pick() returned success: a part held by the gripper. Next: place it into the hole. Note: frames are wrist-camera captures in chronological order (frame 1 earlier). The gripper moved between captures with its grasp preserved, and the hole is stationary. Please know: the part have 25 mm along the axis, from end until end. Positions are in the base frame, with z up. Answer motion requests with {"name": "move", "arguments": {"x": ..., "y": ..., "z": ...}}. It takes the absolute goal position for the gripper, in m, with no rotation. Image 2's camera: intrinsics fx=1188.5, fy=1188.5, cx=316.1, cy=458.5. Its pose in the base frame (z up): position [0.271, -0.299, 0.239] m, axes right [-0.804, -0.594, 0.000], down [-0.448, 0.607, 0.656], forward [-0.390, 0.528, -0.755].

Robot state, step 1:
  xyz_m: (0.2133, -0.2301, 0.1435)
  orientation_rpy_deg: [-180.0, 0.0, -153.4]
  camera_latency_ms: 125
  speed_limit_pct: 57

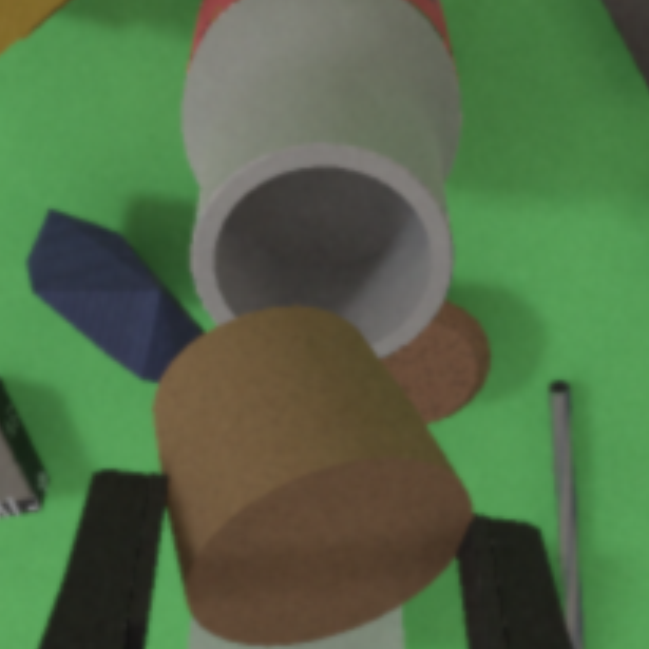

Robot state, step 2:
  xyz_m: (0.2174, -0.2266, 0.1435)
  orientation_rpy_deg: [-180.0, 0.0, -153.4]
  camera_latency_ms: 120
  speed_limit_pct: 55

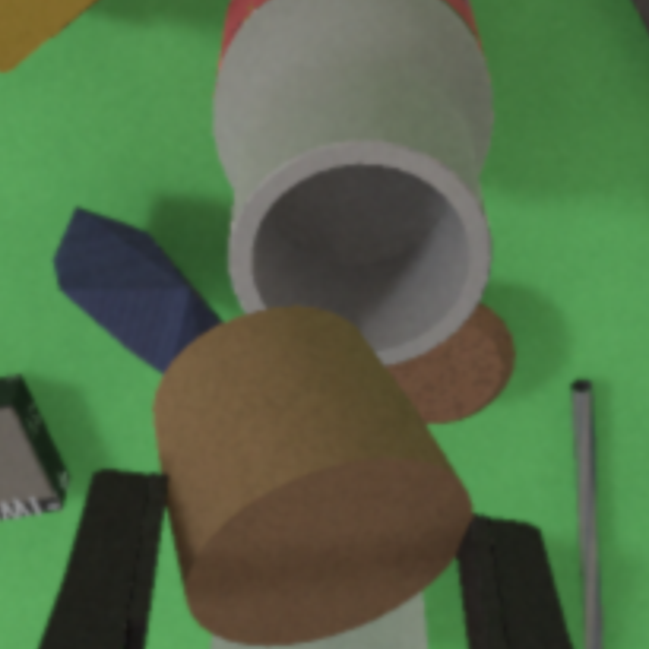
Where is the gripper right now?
(0.2174, -0.2266, 0.1435)
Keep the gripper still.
{"name": "move", "arguments": {"x": 0.2174, "y": -0.2266, "z": 0.1435}}
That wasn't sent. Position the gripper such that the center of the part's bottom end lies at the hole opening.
{"name": "move", "arguments": {"x": 0.2052, "y": -0.2312, "z": 0.1089}}
